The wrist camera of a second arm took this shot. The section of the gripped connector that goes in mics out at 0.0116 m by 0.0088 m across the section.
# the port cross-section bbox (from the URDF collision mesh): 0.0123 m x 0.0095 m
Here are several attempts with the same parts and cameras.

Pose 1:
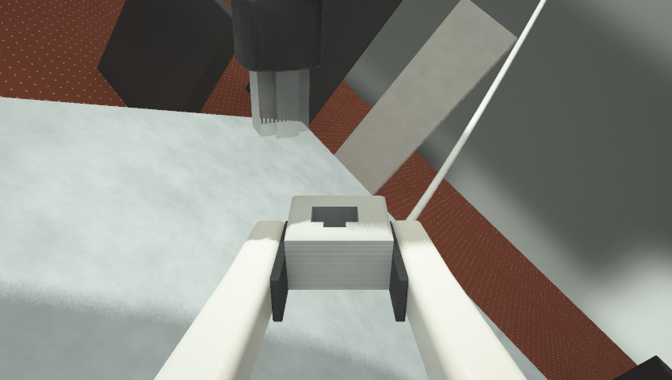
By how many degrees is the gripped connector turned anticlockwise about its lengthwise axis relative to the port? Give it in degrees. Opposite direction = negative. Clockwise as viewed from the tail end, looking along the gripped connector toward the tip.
26

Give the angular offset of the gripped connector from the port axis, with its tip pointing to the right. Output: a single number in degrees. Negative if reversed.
-3

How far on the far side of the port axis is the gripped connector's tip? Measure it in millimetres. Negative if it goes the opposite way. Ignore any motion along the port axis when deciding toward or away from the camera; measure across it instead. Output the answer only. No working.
2.2
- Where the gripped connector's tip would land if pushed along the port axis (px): (287, 211)

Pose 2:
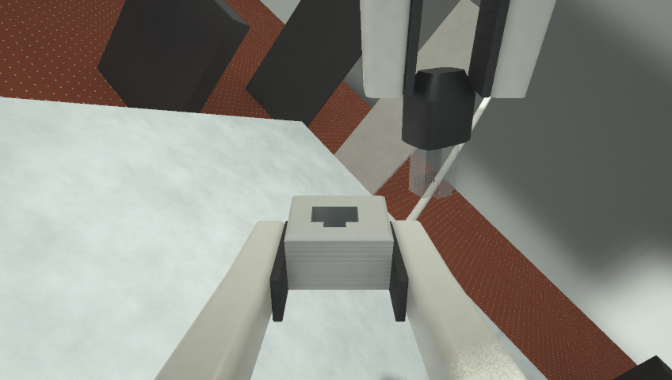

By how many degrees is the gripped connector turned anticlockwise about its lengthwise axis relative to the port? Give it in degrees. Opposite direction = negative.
28

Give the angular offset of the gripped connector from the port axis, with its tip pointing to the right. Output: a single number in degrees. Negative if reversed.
3

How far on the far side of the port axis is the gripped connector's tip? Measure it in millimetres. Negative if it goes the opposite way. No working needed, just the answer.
15.6
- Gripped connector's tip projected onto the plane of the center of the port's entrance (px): (431, 191)

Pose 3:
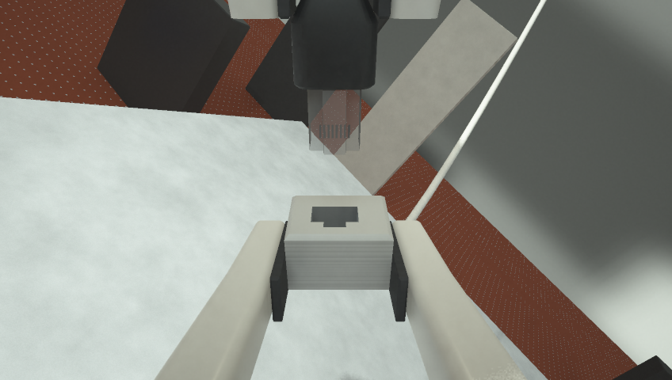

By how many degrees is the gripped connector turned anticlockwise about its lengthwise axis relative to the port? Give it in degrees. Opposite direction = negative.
0

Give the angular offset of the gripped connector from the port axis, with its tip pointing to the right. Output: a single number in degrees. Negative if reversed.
0

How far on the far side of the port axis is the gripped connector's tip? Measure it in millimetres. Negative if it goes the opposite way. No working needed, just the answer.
0.0
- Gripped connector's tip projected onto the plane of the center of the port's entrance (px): (334, 214)

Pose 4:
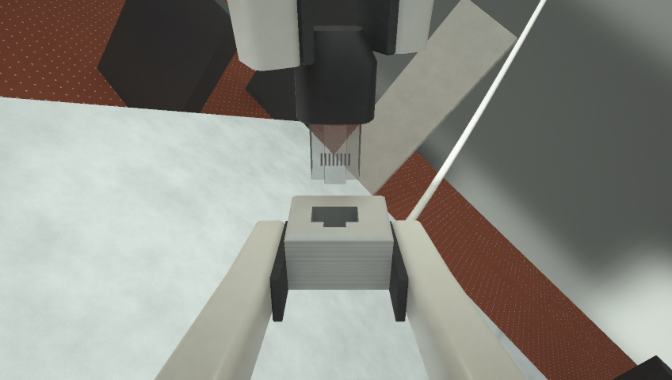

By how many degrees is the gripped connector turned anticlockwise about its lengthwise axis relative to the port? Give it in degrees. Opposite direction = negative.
0

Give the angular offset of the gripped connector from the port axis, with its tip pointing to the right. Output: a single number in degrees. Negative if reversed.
0

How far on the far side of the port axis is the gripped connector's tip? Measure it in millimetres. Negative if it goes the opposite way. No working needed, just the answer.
-0.2
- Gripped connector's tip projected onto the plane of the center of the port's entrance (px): (335, 214)

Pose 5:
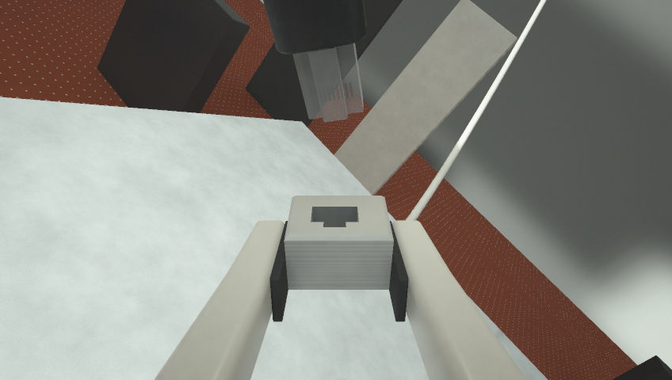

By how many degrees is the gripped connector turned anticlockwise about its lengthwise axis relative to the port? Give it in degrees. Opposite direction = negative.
-3

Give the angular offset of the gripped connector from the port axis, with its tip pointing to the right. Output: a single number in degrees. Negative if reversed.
10

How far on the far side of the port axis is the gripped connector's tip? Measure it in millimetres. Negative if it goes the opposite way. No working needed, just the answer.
-3.7
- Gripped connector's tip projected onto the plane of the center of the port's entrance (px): (336, 222)

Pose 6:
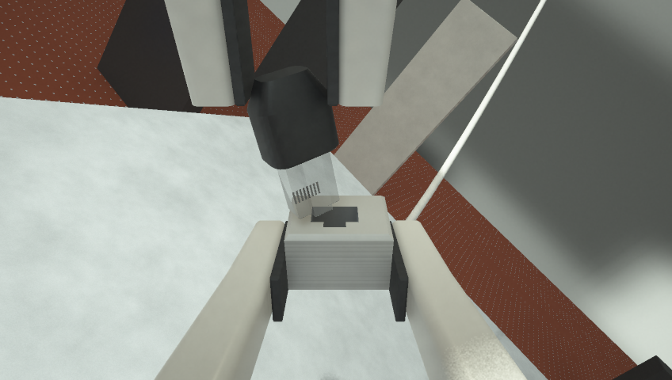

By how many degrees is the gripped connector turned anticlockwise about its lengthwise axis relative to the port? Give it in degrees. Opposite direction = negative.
31

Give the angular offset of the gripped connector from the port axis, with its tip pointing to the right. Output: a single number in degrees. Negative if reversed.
10

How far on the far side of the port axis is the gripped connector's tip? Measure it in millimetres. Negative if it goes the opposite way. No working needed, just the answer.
-1.7
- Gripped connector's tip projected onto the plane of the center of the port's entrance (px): (314, 218)

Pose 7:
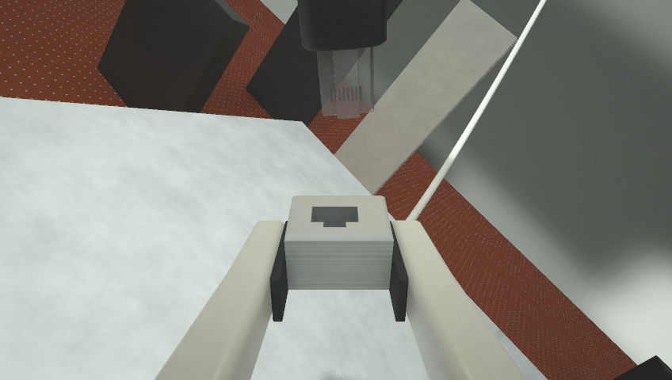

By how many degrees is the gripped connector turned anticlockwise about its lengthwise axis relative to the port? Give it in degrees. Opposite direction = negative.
2

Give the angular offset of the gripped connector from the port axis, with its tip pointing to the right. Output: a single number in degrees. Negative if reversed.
4

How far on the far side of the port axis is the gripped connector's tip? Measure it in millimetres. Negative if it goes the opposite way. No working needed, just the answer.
2.2
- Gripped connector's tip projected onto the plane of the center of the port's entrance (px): (345, 209)

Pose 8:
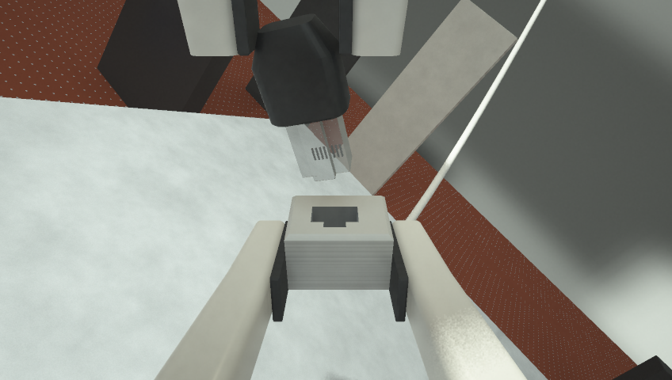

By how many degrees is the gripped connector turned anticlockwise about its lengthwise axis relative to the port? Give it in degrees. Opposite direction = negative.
-7

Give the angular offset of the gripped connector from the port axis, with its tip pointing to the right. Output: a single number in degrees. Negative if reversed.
13

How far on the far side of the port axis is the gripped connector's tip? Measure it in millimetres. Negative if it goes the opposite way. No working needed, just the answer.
-1.7
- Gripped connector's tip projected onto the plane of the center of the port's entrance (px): (328, 217)
